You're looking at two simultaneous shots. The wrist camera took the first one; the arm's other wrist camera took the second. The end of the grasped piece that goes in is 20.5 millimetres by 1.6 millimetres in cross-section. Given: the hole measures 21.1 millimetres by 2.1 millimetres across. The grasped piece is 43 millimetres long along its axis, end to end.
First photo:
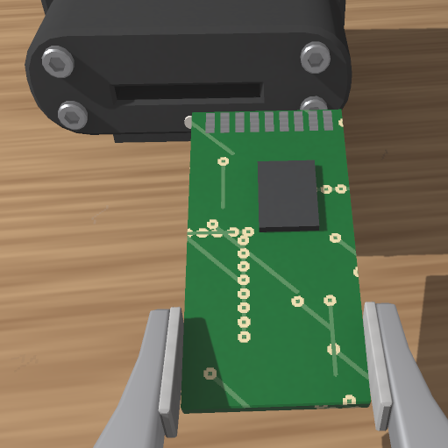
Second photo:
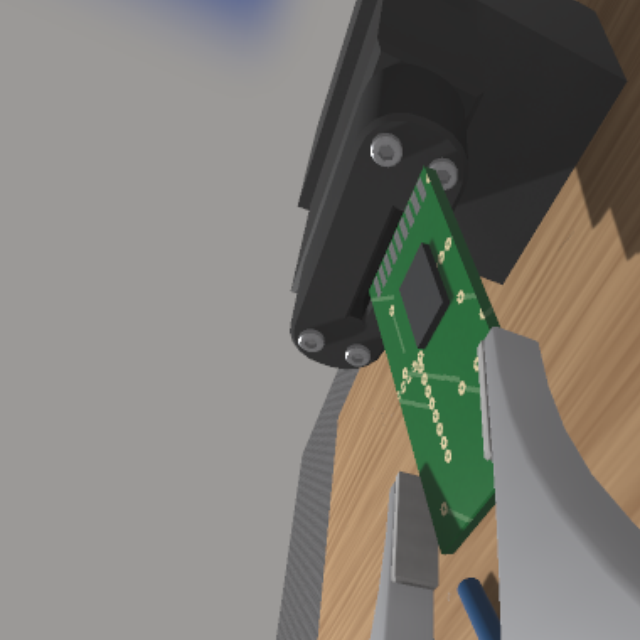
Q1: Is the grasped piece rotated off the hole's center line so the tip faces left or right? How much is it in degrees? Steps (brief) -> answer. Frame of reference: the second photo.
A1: Tip at [399, 233]
30 mm back along its center line: [456, 403]
If it were straight, that would be at [390, 390]
The difference has a component of 68.5 px right
At about 9.26 px/mm, that's 68.5 / 9.26 = 7.4 mm
Its back end leans asin(7.4 / 30) = 14° that way, so its tip points left
Answer: Left, 14°

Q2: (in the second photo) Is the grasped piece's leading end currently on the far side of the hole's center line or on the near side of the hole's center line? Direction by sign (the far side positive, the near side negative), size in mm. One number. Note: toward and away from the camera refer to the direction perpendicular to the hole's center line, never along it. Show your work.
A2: The second photo: tip at [399, 233], hole at [377, 270]
The first photo: tip at [267, 114], hole at [187, 93]
Let g be the gap along the axis, d the offset away from the second photo's camera, and s the offset to the right in the second photo
s ≈ 2.8 mm
In the second photo it looks -5.1 mm out along the axis: 0.58 g + 0.82 d - 0.02 s = -5.1
In the first photo it looks 11.0 mm across the axis (right is positive): -0.86 d + 0.51 s = 11.0
Solving: g = 7.0 mm, d = -11.1 mm
Answer: -11.1

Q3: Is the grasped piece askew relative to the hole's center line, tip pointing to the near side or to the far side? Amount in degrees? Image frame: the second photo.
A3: Near side, 4°

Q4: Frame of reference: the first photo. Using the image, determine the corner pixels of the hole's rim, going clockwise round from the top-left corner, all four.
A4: [113, 88], [259, 85], [260, 99], [116, 102]

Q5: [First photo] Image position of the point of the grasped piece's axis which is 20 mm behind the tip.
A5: [270, 233]

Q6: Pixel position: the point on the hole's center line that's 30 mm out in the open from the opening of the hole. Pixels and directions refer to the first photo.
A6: [170, 224]

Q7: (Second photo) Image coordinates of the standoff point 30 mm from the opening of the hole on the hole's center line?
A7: [363, 412]

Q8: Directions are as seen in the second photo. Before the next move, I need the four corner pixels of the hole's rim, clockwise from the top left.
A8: [395, 210], [409, 215], [361, 322], [348, 317]

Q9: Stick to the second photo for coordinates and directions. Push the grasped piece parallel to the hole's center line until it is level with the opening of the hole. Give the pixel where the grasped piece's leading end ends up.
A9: [401, 206]

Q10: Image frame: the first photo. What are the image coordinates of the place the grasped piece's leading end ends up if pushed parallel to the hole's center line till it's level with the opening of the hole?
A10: [266, 89]

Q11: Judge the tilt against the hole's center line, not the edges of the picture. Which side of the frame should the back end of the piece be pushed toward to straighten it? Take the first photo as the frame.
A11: Left

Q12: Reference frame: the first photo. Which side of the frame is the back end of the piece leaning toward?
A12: Right
